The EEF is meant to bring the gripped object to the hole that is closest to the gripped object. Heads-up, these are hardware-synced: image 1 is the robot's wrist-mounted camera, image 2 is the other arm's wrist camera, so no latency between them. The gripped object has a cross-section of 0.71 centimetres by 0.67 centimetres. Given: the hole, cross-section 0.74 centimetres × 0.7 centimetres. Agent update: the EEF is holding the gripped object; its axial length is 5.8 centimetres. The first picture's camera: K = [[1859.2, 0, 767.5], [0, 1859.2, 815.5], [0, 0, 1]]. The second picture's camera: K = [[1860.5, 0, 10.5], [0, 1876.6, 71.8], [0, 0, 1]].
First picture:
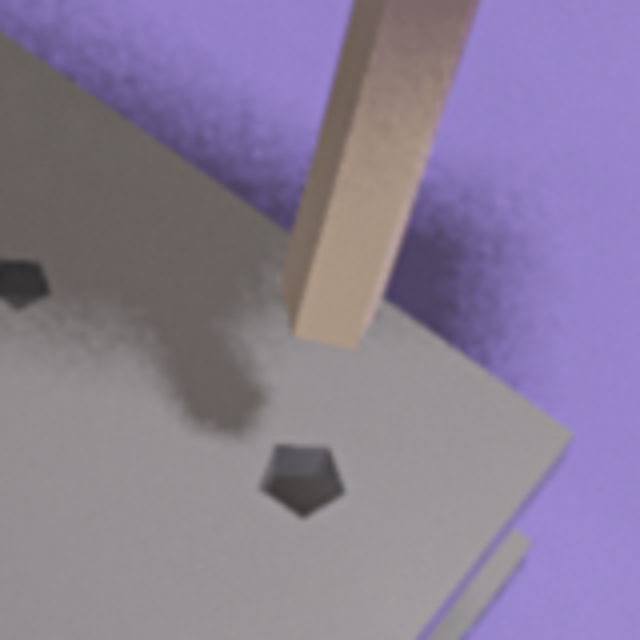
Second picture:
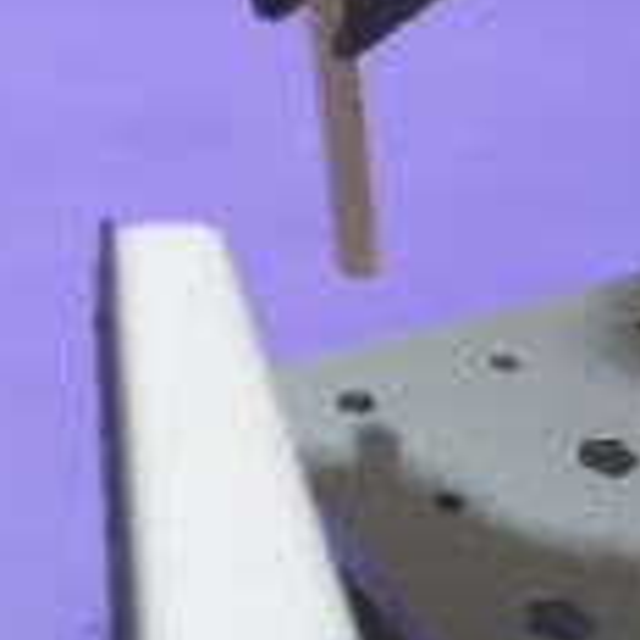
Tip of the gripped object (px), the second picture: (358, 268)
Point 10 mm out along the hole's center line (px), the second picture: (359, 351)
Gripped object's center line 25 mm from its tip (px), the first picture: (399, 69)
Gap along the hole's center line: 26.0 mm
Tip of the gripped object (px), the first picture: (327, 308)
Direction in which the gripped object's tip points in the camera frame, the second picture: [0.17, 0.89, 0.42]
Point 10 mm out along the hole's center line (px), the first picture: (308, 422)
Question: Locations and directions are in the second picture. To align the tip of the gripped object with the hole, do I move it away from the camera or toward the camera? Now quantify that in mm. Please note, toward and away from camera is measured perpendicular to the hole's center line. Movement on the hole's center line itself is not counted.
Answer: Away, 0.5 mm
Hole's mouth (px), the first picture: (302, 478)
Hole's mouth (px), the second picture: (356, 402)
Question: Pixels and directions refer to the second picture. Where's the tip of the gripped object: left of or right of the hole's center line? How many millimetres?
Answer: Left, 0.9 mm
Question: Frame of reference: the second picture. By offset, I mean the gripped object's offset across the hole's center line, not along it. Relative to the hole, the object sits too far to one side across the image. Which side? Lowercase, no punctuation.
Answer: left
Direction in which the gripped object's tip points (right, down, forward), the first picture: [-0.38, 0.35, 0.86]
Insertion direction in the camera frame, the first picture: [-0.27, 0.28, 0.92]
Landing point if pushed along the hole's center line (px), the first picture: (310, 471)
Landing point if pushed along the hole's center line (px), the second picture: (351, 403)
